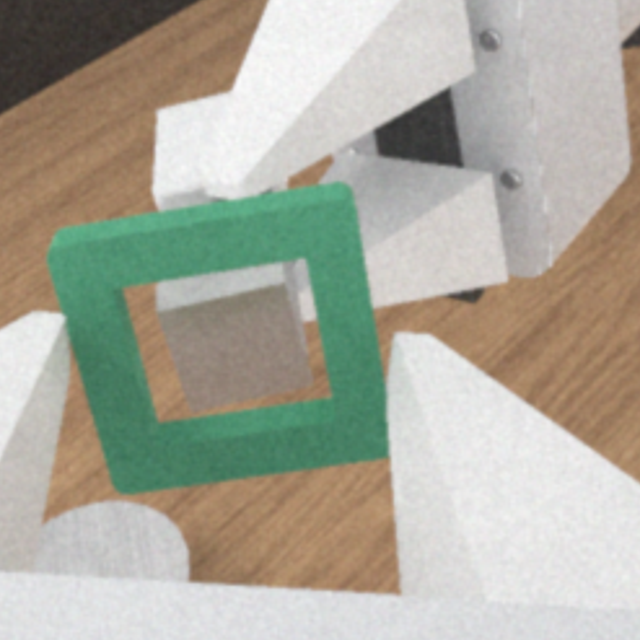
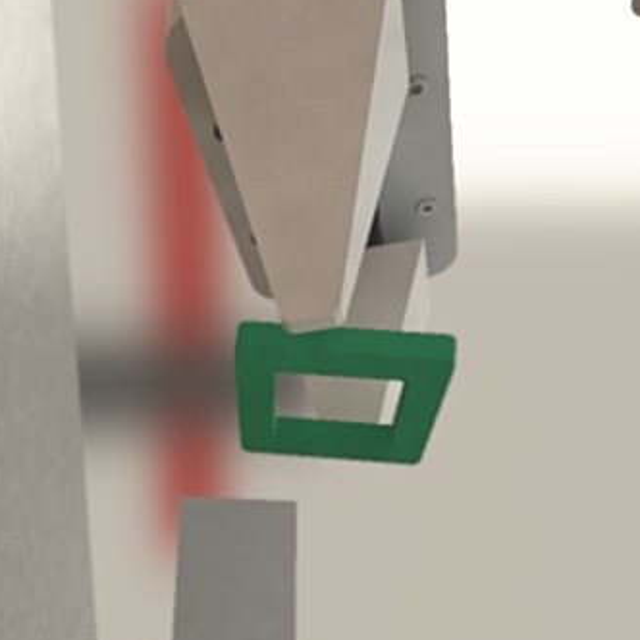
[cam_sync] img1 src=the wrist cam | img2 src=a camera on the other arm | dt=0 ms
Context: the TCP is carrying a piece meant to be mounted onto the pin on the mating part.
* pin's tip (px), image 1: (236, 349)
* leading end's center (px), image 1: (228, 334)
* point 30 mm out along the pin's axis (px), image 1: (244, 472)
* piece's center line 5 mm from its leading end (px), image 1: (227, 353)
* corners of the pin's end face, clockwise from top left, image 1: (156, 312), (284, 282), (313, 385), (191, 413)
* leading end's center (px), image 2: (336, 412)
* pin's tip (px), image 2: (237, 519)
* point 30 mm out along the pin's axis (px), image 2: (242, 389)
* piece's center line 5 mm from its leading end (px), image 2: (337, 392)
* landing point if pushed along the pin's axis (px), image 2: (337, 518)
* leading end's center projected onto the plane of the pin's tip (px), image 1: (223, 249)
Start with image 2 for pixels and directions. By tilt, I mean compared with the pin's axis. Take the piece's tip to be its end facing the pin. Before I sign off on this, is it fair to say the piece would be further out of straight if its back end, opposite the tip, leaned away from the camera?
Yes
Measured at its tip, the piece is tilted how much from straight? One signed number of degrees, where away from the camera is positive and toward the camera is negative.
-2.7°
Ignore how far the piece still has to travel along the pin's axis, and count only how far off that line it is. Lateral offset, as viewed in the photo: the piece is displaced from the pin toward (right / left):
Right
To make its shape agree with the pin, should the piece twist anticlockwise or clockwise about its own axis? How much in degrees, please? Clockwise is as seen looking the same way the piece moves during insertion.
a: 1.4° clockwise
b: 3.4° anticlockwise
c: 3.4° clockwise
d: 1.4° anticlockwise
b
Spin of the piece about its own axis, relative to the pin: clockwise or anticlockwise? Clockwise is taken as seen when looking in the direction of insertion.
clockwise
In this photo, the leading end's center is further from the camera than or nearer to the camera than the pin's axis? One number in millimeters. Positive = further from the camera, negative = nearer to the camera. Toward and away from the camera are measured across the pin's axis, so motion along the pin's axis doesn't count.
-1.4
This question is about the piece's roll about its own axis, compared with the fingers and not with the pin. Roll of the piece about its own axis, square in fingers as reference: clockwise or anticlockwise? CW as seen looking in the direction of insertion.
anticlockwise
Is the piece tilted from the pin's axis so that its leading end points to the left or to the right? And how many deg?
4.3° left
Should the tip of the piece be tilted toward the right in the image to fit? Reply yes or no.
yes
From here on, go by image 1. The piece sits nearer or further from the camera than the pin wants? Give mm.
Nearer, 19.9 mm.
